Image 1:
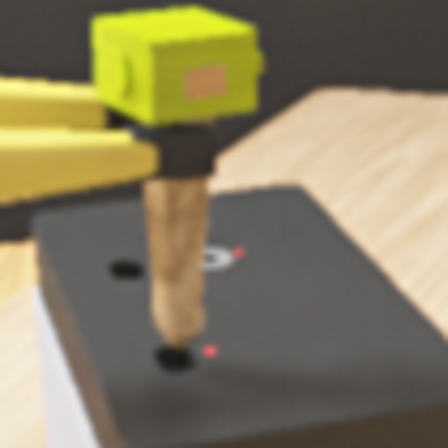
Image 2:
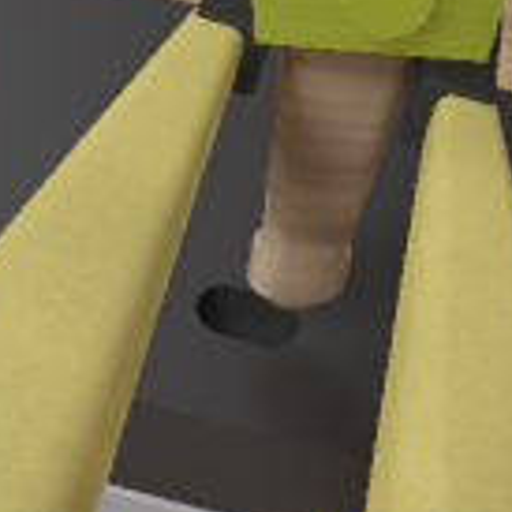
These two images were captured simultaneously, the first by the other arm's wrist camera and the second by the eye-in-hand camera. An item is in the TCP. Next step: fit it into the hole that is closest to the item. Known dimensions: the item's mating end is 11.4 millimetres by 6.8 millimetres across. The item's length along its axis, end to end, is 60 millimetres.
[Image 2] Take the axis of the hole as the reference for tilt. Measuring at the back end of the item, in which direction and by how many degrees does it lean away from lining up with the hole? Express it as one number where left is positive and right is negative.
+2°
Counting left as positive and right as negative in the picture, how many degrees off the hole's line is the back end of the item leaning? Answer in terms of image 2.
2°
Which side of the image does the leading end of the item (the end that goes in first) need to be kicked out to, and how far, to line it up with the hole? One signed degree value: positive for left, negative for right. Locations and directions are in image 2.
2°
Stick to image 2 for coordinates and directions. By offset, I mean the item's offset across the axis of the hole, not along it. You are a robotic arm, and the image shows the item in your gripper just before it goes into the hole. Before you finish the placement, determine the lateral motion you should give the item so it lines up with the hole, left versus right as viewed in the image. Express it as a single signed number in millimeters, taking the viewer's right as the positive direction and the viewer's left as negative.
-5 mm
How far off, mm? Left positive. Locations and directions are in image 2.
-5 mm
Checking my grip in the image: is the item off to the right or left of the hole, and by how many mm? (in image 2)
Right, 5 mm
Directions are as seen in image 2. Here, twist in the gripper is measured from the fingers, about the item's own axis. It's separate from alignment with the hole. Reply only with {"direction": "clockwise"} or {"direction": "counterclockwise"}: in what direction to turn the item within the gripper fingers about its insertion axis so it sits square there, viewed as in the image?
{"direction": "clockwise"}
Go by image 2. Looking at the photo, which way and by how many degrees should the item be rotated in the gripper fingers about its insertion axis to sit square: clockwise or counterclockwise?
clockwise, 14°
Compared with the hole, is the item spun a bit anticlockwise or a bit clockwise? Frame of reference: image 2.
anticlockwise
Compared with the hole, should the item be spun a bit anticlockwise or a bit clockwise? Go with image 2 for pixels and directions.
clockwise
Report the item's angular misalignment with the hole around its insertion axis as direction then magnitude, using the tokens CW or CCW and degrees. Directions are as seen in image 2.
CCW 15
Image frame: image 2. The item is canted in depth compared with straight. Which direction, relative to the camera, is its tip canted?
Toward the camera
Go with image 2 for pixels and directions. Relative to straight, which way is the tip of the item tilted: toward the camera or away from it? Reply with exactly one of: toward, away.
toward
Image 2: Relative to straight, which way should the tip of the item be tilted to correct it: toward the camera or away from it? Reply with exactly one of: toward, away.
away
